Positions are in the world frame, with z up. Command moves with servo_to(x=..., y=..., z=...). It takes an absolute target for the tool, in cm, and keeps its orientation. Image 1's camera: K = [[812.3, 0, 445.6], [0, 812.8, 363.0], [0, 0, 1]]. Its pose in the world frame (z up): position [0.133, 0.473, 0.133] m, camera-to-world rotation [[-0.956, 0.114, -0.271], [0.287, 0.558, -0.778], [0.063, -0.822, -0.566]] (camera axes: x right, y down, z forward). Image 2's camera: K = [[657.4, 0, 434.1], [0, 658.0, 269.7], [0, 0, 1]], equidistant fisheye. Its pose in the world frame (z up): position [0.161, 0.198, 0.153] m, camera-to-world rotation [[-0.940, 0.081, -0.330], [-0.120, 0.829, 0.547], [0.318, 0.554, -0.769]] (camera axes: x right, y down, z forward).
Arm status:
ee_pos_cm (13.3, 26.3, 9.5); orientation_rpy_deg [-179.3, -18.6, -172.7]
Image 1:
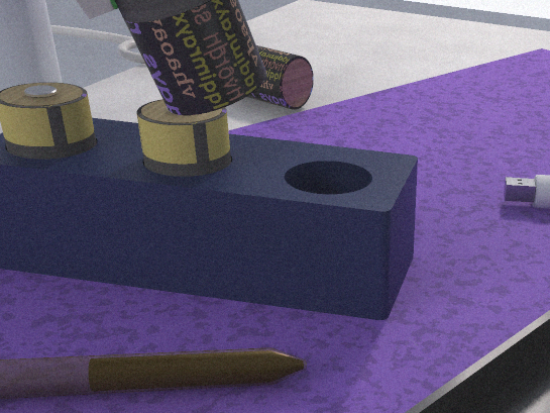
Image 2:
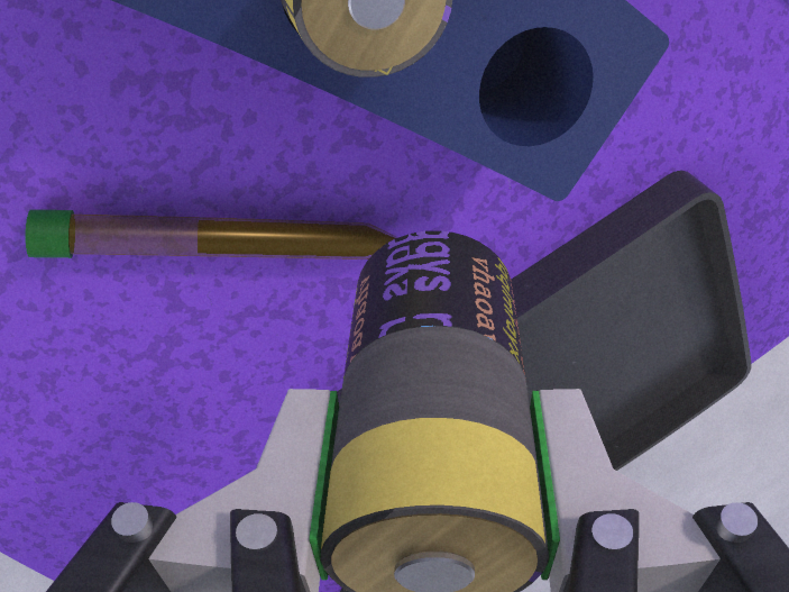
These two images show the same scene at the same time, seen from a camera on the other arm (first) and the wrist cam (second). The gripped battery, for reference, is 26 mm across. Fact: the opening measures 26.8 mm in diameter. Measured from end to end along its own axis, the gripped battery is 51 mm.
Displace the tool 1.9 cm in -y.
servo_to(x=13.3, y=24.4, z=9.5)
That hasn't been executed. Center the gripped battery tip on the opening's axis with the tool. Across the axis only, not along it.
servo_to(x=10.2, y=23.8, z=9.5)
